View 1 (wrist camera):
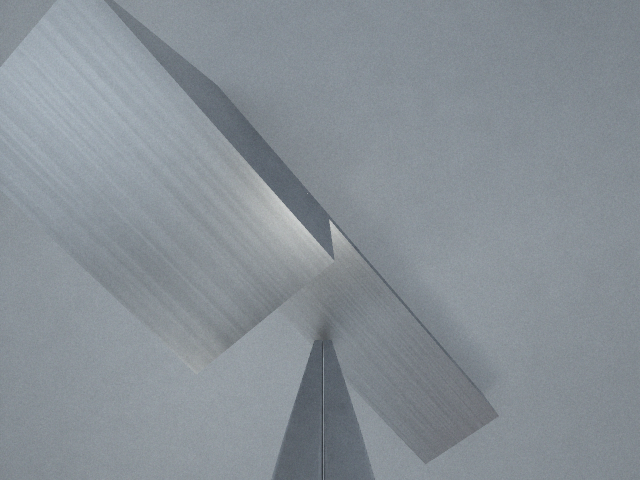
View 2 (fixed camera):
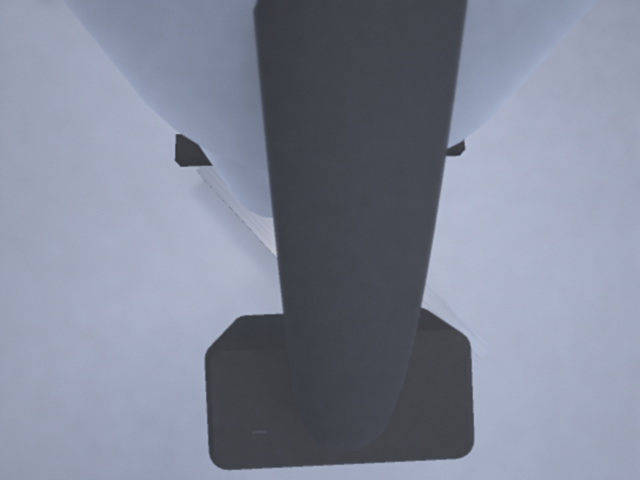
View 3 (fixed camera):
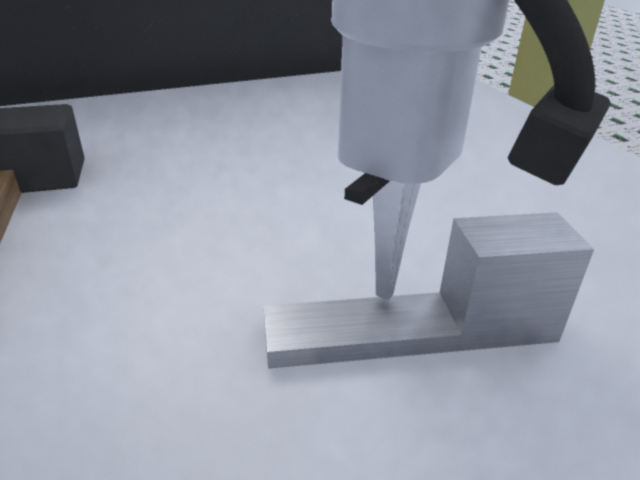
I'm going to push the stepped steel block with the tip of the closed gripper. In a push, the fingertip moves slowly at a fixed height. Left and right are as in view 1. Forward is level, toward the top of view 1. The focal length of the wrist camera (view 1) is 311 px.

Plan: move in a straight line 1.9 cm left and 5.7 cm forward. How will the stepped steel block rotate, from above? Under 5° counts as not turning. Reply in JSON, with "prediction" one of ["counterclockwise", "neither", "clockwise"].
{"prediction": "neither"}

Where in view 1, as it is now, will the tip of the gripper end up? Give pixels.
(265, 190)
